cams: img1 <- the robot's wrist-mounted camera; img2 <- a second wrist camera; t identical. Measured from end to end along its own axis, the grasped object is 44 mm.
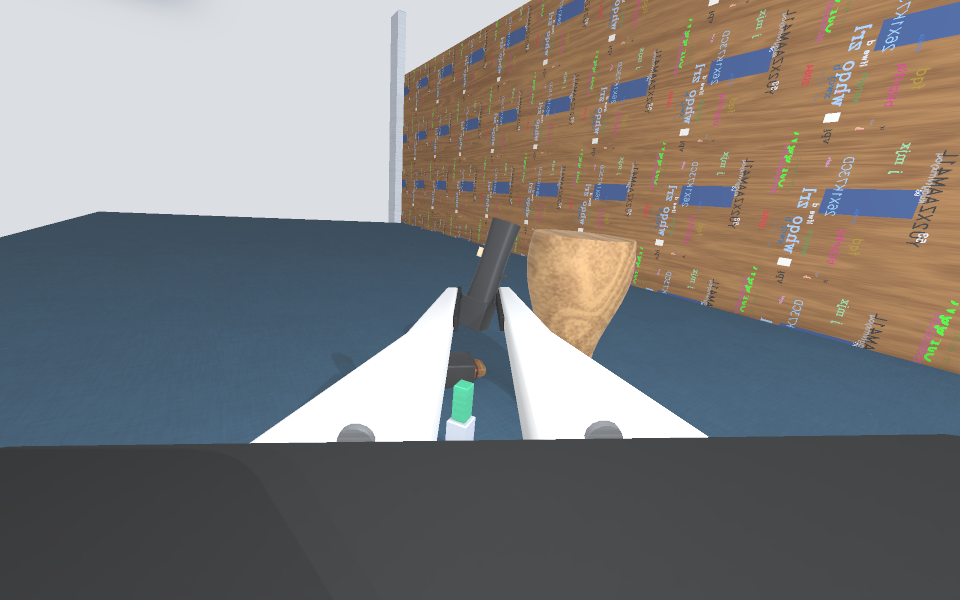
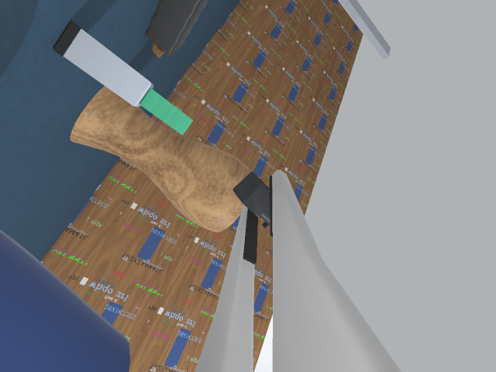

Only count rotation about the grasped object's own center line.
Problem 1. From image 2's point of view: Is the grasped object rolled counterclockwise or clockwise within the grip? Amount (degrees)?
Counterclockwise, 23 deg
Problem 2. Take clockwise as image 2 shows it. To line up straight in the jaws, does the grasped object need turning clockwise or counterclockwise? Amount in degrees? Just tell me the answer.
Clockwise, 23 deg
